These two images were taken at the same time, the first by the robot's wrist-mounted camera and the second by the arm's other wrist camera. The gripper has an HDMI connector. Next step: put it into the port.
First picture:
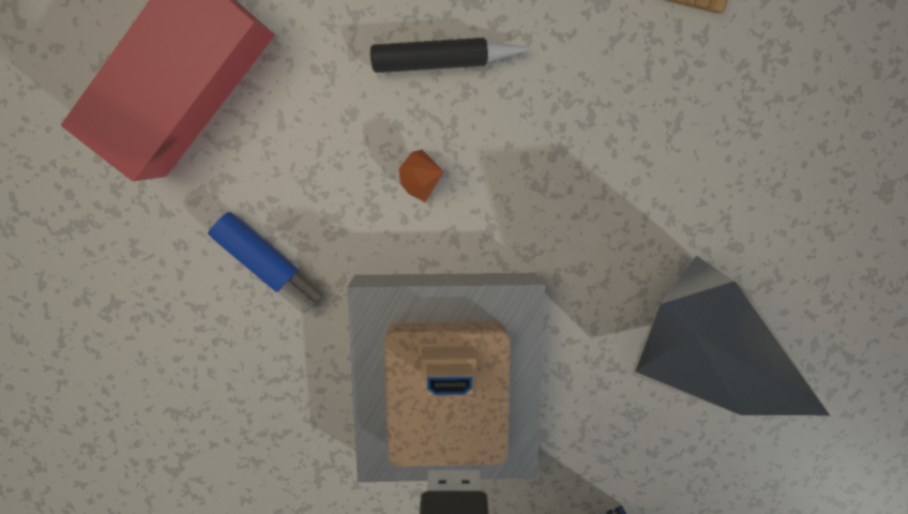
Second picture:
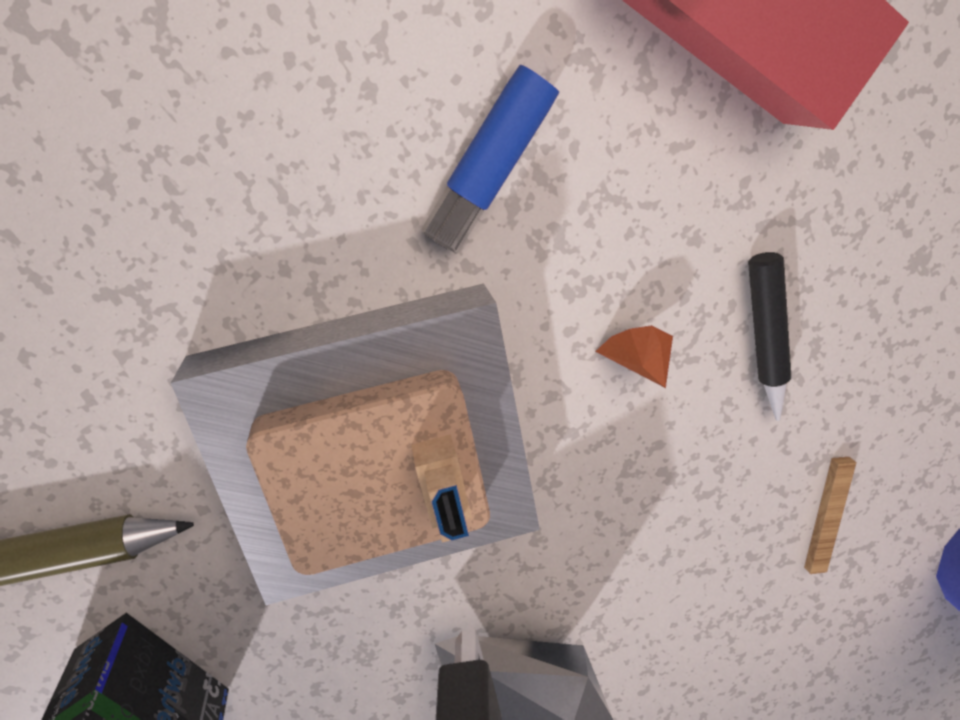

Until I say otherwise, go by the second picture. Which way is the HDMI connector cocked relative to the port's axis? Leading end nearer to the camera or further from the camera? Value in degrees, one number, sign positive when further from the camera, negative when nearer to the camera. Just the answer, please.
2
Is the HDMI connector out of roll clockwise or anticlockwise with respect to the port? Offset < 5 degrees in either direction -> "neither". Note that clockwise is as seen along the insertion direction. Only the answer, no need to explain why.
neither
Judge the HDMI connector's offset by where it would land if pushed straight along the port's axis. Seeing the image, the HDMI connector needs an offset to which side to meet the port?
The right
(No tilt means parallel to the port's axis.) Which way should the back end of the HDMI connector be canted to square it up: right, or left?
It should be canted right.
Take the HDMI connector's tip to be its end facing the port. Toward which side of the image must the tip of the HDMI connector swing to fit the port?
Left
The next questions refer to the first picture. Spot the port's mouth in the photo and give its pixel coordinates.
(449, 385)
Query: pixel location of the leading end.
(453, 475)
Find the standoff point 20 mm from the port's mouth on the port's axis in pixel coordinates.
(451, 415)
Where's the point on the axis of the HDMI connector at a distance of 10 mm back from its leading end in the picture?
(453, 506)
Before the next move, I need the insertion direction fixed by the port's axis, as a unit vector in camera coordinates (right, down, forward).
[-0.03, -0.23, 0.97]
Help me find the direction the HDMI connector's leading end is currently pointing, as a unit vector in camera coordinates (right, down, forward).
[0.00, -0.39, 0.92]
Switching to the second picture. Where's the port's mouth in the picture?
(449, 514)
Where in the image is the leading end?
(471, 655)
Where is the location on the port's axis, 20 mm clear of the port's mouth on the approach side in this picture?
(461, 564)
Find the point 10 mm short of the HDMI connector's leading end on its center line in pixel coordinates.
(470, 697)
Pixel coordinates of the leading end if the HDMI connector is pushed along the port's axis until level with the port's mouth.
(441, 516)
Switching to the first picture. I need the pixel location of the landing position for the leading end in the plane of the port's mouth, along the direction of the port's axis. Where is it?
(449, 391)
